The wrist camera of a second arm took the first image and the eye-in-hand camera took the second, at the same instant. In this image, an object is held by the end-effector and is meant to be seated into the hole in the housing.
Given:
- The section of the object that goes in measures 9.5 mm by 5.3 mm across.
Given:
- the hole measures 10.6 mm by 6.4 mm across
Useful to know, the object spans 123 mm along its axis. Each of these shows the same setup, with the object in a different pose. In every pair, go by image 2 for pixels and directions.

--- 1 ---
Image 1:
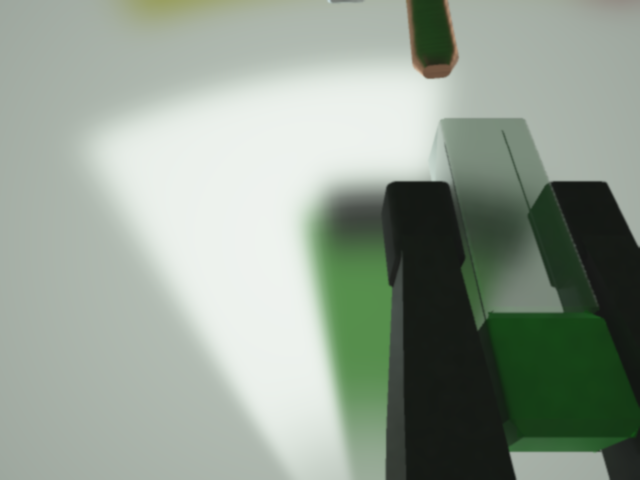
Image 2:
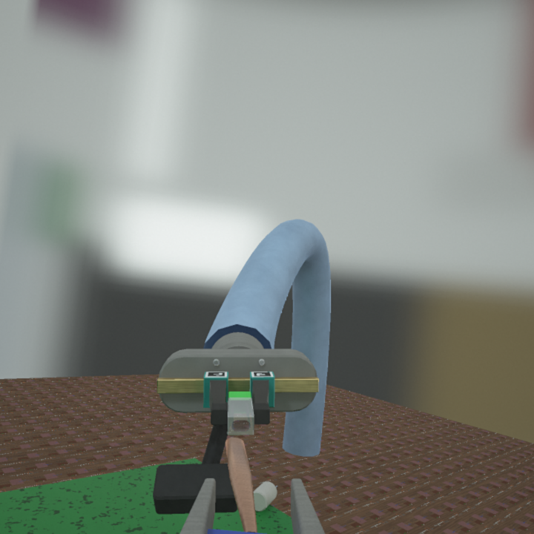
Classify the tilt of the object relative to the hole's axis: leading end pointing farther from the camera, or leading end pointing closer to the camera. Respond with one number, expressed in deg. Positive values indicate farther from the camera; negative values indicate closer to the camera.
0
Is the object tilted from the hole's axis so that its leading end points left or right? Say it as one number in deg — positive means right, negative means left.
-4
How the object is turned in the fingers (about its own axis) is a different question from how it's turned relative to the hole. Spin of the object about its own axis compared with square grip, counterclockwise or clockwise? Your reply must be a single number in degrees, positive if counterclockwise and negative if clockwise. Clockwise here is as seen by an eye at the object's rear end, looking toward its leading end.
-9

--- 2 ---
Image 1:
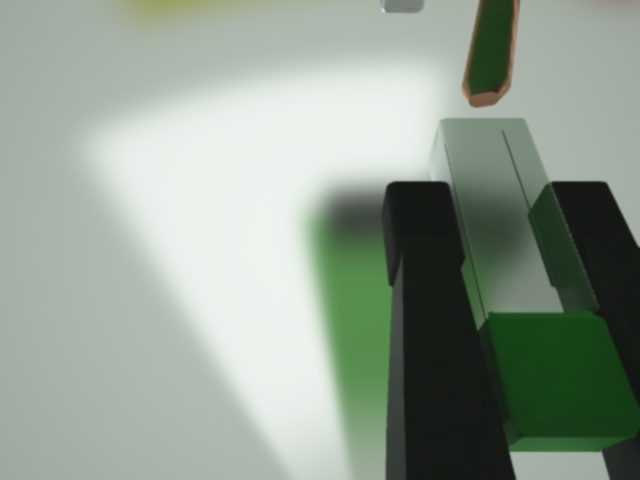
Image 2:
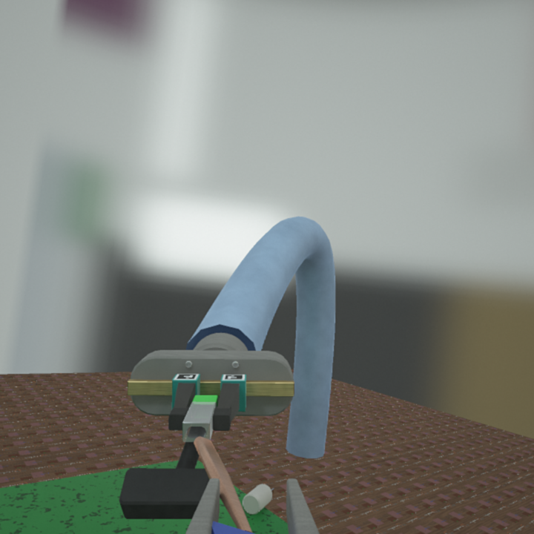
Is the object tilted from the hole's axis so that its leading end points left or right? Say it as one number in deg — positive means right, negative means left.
-17
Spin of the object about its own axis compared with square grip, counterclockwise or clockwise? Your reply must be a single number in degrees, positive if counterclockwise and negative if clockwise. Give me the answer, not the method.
-25

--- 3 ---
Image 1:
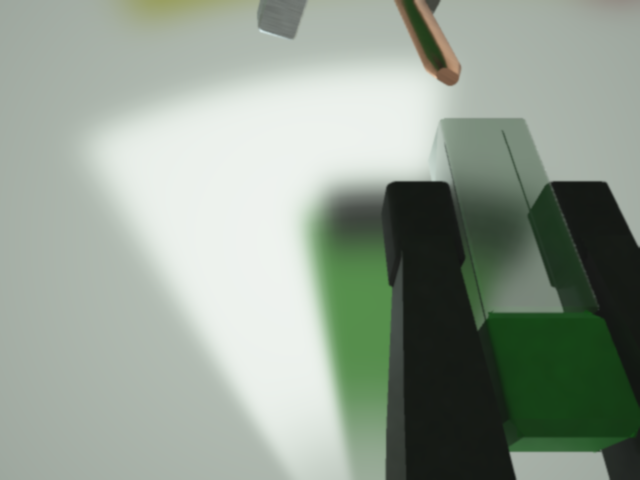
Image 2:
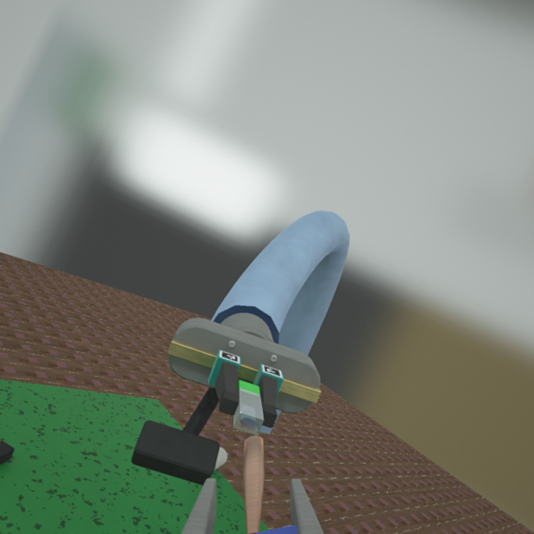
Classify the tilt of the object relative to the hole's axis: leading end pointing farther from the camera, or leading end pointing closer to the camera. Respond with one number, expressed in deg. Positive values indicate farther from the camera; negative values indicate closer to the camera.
6
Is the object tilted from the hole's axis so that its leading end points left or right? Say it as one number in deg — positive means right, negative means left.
2
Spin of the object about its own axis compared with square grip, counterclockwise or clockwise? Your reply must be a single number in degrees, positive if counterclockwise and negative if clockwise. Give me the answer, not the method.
12

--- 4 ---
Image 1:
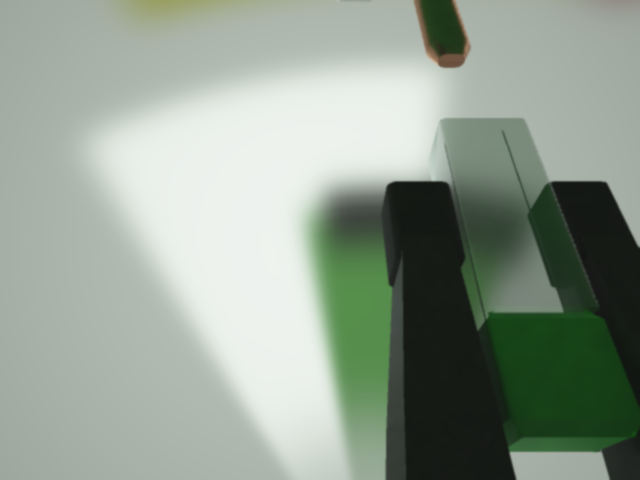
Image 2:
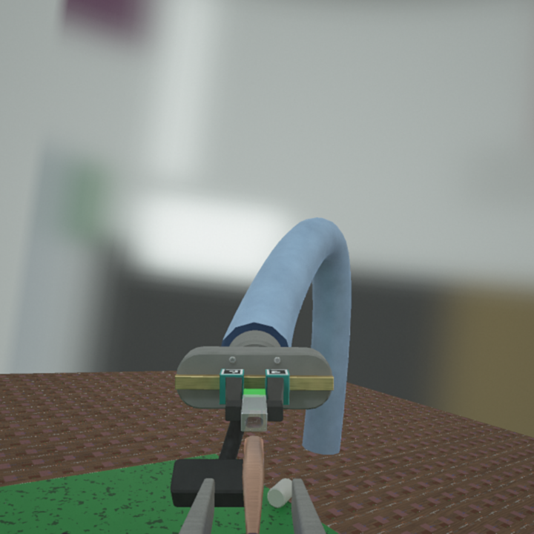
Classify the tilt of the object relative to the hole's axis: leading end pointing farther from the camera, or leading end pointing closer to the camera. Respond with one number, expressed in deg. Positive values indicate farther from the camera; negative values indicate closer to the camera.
0
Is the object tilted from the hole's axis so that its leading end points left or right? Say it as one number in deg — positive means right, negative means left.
0
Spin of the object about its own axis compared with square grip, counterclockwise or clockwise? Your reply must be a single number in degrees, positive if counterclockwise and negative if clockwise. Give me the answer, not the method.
0

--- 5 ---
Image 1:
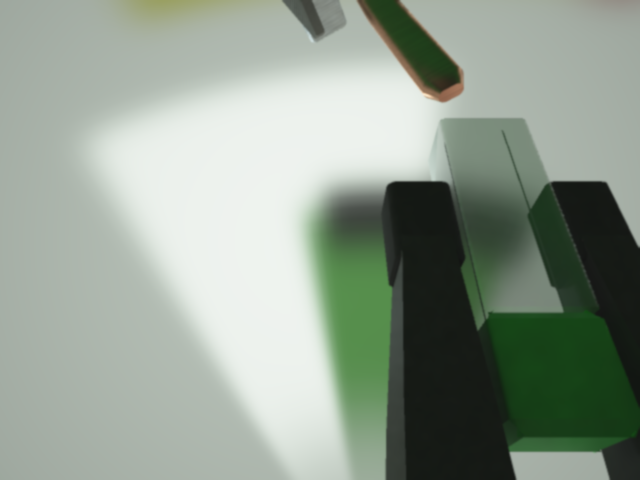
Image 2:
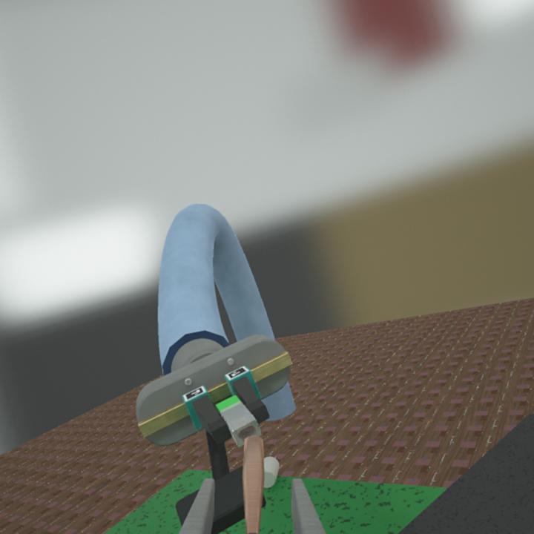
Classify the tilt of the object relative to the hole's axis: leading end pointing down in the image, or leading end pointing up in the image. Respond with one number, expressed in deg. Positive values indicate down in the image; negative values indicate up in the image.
-1
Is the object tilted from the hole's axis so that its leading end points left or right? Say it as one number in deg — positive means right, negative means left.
16
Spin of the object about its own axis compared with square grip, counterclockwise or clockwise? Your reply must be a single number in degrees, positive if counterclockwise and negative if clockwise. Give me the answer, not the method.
0

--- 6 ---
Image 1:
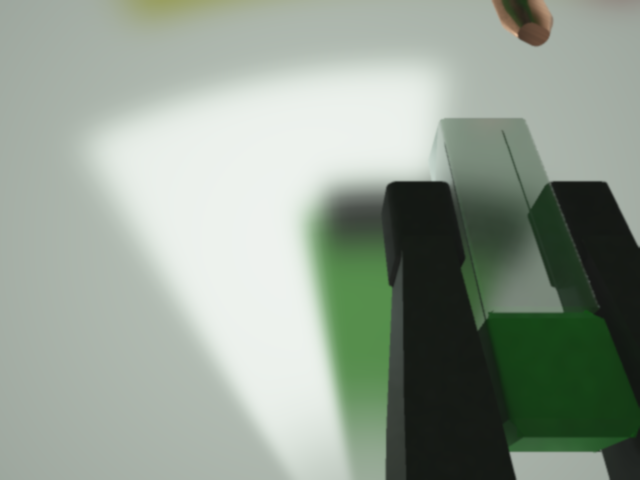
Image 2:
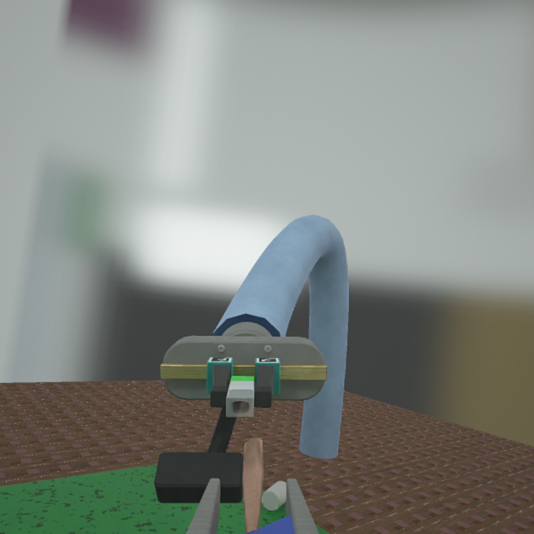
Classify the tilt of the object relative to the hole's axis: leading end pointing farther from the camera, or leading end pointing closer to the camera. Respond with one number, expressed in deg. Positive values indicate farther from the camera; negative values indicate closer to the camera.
0
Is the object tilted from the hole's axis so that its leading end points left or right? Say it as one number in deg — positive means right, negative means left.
0
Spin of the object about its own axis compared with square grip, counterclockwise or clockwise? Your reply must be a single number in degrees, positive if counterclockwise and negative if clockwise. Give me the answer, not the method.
24
